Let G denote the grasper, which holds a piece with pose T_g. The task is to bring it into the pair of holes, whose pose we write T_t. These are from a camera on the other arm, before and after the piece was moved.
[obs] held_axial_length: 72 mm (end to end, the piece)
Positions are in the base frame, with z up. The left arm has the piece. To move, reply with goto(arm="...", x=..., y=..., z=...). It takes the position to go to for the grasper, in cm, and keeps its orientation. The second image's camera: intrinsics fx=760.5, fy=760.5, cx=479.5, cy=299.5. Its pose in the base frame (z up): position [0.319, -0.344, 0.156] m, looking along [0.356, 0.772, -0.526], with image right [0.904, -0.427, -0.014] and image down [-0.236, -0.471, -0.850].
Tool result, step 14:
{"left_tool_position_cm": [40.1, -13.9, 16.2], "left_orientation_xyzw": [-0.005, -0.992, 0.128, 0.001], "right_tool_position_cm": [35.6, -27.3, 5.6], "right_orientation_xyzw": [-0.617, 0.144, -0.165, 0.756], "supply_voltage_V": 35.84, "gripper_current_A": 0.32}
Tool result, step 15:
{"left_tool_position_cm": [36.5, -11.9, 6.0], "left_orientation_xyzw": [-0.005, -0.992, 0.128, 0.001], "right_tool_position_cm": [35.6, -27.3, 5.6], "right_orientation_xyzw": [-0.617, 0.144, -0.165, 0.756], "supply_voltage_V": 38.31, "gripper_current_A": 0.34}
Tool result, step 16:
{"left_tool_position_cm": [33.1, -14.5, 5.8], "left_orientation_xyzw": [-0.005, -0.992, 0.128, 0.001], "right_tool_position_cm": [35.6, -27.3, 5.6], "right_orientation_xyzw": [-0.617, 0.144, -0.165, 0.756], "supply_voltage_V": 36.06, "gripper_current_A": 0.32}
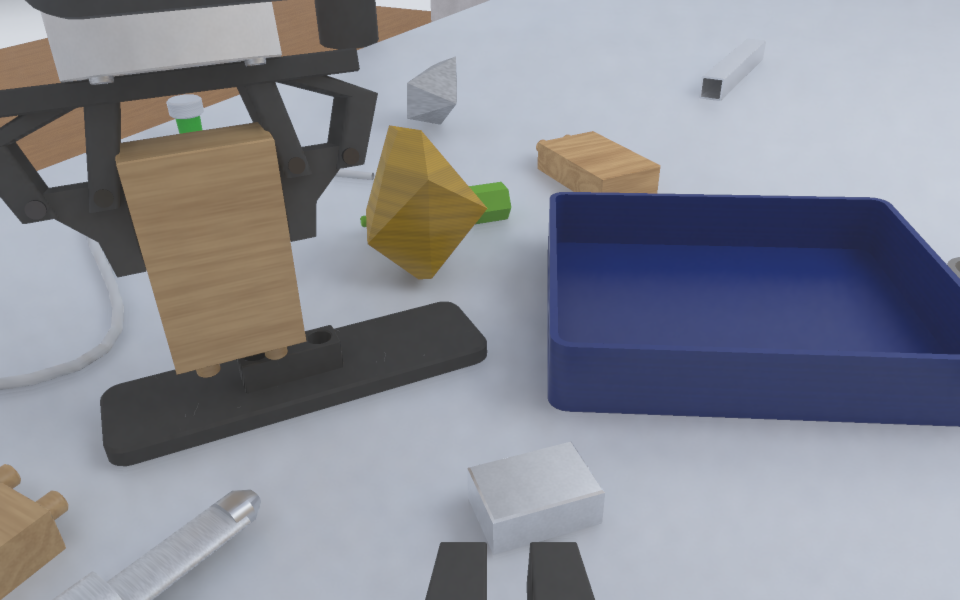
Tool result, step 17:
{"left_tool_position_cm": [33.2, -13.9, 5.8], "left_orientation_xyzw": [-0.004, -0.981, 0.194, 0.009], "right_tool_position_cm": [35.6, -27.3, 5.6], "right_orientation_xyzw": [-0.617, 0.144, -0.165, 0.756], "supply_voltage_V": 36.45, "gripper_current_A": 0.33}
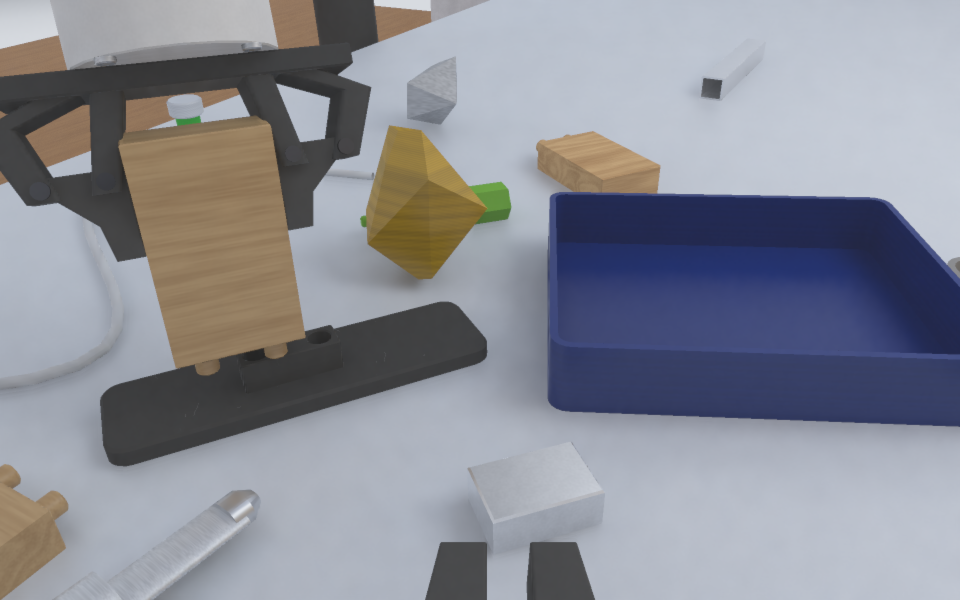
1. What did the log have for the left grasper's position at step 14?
[40.1, -13.9, 16.2]
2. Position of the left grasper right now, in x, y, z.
[33.2, -13.9, 5.8]
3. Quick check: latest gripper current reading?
0.33 A
